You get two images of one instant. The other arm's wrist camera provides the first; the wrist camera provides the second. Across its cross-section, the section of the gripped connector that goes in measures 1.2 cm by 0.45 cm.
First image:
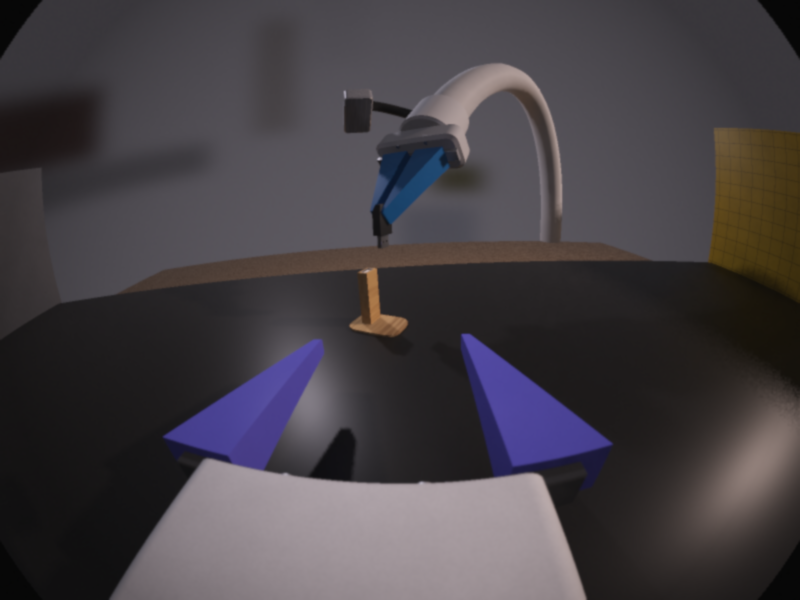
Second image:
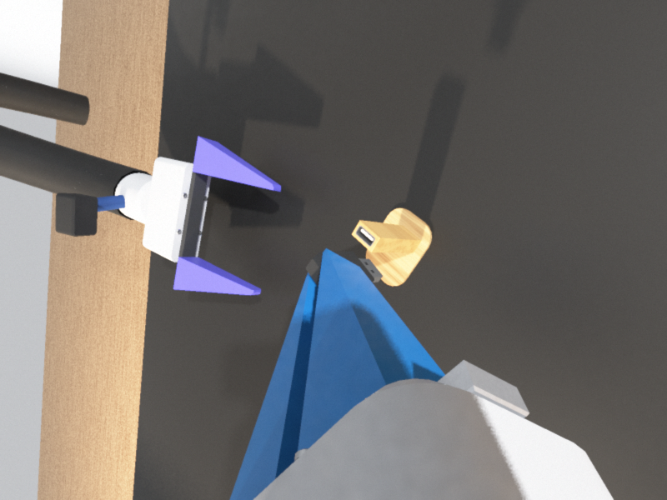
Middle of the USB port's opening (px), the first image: (367, 270)
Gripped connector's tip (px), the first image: (383, 247)
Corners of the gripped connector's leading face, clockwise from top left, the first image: (377, 248), (385, 245), (389, 246), (381, 248)
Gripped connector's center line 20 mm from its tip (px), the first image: (382, 225)
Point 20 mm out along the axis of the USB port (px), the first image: (365, 248)
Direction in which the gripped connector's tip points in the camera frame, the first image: [0.02, 0.93, 0.38]
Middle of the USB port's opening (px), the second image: (365, 236)
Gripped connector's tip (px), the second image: (373, 270)
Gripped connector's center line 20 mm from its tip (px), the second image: (347, 271)
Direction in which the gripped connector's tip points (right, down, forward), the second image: [0.67, 0.00, 0.74]
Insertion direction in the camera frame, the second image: [0.65, 0.01, 0.76]
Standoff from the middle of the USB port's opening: 16 mm
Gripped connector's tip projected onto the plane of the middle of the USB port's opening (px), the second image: (391, 269)
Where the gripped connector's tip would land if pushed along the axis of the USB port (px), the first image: (384, 264)

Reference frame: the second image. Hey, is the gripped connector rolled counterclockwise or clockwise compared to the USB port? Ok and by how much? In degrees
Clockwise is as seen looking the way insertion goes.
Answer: 8° clockwise

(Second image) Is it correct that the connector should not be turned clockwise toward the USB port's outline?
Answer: Yes

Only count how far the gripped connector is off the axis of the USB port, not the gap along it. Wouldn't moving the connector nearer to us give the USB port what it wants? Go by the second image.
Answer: No

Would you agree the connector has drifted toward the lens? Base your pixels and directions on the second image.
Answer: Yes

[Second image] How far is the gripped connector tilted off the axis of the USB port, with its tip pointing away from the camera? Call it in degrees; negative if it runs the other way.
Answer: -1

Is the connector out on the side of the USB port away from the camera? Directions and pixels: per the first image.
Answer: Yes

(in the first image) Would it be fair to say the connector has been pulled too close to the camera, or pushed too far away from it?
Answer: pushed
